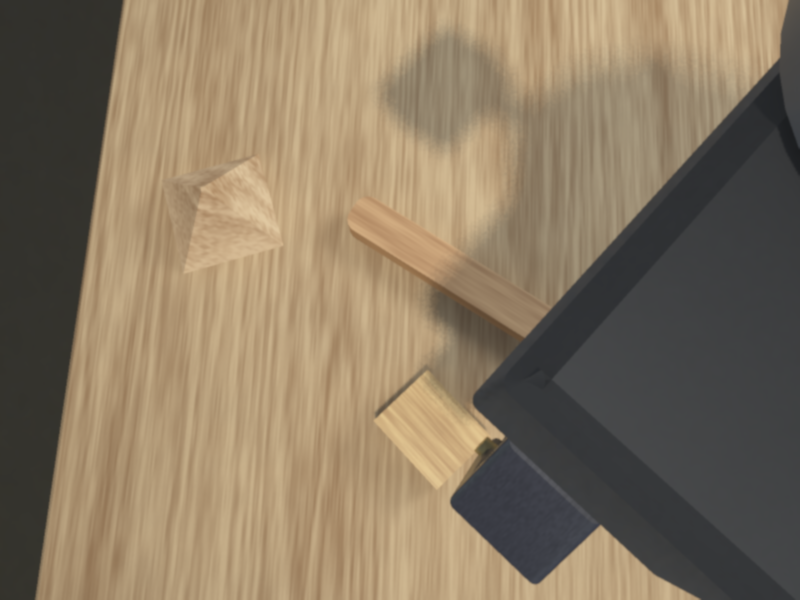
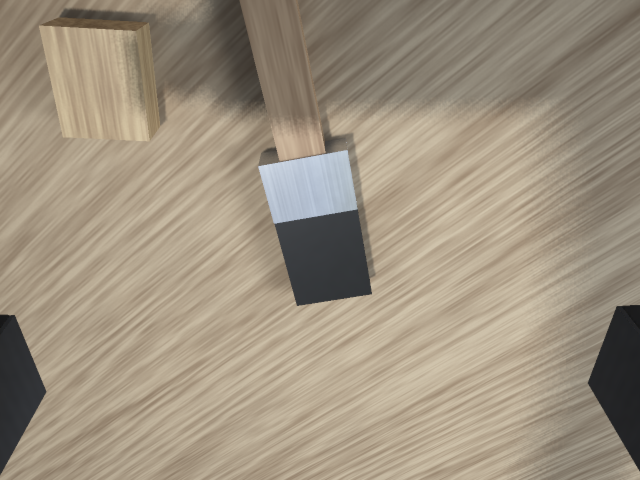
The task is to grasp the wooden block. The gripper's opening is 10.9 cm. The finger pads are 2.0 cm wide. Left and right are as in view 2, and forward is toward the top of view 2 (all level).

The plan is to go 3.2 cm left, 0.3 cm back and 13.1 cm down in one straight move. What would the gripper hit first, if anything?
The wooden block
